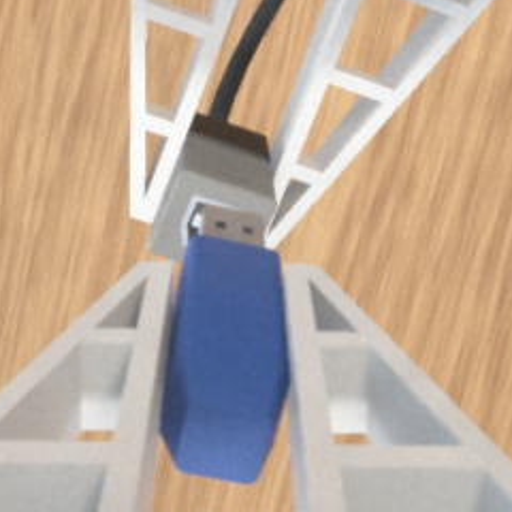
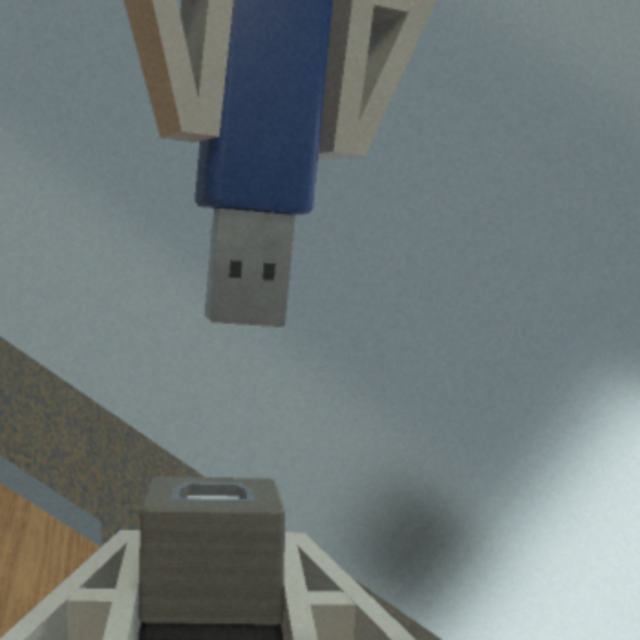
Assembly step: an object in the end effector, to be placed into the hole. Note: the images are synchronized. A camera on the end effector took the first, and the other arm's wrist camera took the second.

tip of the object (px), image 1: [228, 232]
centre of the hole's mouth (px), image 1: [212, 228]
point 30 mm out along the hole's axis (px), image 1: [215, 353]
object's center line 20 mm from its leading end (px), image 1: [226, 314]
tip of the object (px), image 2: [241, 321]
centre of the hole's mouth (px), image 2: [213, 491]
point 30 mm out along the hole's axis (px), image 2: [216, 249]
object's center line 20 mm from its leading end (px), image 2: [257, 134]
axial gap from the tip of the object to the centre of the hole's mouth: 21.6 mm
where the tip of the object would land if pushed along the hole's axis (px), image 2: [238, 520]
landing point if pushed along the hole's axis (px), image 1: [224, 157]

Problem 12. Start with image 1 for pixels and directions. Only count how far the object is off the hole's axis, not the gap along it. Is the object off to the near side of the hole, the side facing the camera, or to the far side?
near

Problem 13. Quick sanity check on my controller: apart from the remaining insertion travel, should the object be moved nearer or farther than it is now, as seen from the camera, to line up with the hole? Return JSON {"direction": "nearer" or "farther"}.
{"direction": "farther"}

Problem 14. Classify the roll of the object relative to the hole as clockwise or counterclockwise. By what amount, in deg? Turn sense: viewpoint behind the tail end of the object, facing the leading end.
8° counterclockwise

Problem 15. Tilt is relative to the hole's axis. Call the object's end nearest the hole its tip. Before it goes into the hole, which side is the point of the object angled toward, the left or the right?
It's angled toward the right.

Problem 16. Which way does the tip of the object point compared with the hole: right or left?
Right

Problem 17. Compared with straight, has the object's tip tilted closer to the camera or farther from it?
Farther from the camera.

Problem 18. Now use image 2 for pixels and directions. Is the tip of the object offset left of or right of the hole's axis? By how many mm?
3.0 mm right
